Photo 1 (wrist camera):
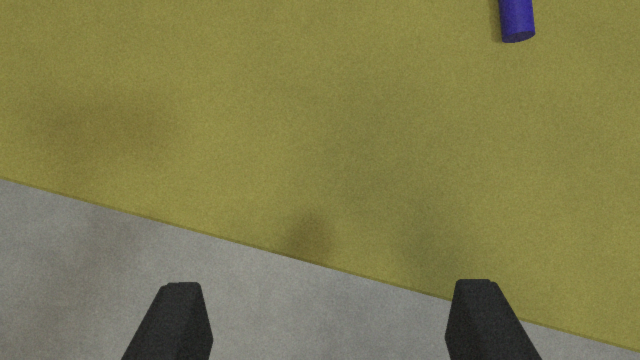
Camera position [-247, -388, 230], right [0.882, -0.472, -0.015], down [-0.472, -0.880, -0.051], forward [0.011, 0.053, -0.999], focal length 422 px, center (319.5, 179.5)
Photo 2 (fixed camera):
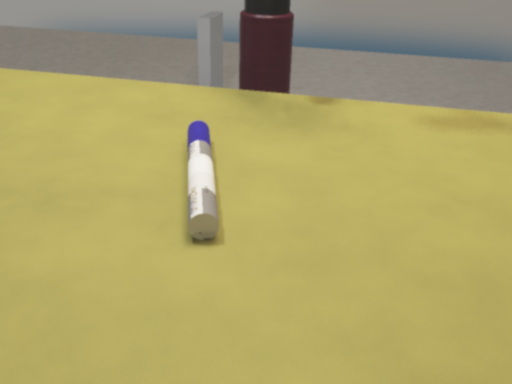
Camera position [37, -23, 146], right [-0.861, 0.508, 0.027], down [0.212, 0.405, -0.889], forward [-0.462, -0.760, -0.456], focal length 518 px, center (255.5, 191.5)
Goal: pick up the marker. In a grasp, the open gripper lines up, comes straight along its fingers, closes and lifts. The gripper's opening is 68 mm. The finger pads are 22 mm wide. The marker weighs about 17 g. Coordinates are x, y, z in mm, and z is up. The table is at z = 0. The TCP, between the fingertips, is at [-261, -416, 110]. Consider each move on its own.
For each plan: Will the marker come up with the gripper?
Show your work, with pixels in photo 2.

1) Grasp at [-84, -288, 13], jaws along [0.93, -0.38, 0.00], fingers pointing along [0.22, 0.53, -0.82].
Open fingertips: [143, 170] and [254, 166]
Their height above the table: 13 mm
Way in: clear.
The fingers overlap it by 12 mm from their tips.
Width at the pads: 15 mm
Once gripped, the pads press on it head-on.
Weight: about 17 g
Center of mass: [200, 169]
The pads can hold that.
Answer: Yes

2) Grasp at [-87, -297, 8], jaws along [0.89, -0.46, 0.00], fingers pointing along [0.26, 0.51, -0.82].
Open fingertips: [144, 169] and [252, 169]
Their height above the table: 8 mm
Way in: clear.
The fingers overlap it by 18 mm from their tips.
Width at the pads: 16 mm
Once gripped, the pads press on it head-on.
Weight: about 17 g
Center of mass: [200, 169]
The pads can hold that.
Answer: Yes

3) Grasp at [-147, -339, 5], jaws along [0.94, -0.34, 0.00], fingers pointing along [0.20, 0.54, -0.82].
Open fingertips: [202, 138] and [291, 135]
Their height above the table: 5 mm
Way in: a finger hits the marker at [198, 121].
Answer: No

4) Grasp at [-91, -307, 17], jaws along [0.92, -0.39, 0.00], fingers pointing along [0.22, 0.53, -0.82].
Open fingertips: [144, 150] and [250, 148]
Their height above the table: 17 mm
Way in: clear.
The fingers overlap it by 6 mm from their tips.
Width at the pads: 14 mm
Once gripped, the pads press on it about 25° from head-on.
Weight: about 17 g
Center of mass: [200, 169]
The pads can hold that.
Answer: Yes

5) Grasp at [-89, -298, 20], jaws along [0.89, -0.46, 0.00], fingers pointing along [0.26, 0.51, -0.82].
Open fingertips: [145, 150] and [254, 151]
Their height above the table: 20 mm
Way in: clear.
The fingers overlap it by 3 mm from their tips.
They meet a corner or a slope.
That's too steep for friction to hold.
Answer: No

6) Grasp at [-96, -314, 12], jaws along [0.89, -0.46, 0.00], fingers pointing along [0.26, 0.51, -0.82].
Open fingertips: [148, 152] and [251, 152]
Their height above the table: 12 mm
Way in: clear.
The fingers overlap it by 13 mm from their tips.
Width at the pads: 15 mm
Once gripped, the pads press on it head-on.
Weight: about 17 g
Center of mass: [200, 169]
The pads can hold that.
Answer: Yes

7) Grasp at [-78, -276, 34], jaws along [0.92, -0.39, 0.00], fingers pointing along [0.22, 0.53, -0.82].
Open fingertips: [138, 146] and [258, 143]
Their height above the table: 34 mm
Way in: clear.
Between the pads: nothing. They close 14 mm short of it.
Answer: No

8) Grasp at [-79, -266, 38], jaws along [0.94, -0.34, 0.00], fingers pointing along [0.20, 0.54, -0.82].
Open fingertips: [144, 146] and [267, 141]
Their height above the table: 38 mm
Way in: clear.
Between the pads: nothing. They close 19 mm short of it.
Answer: No
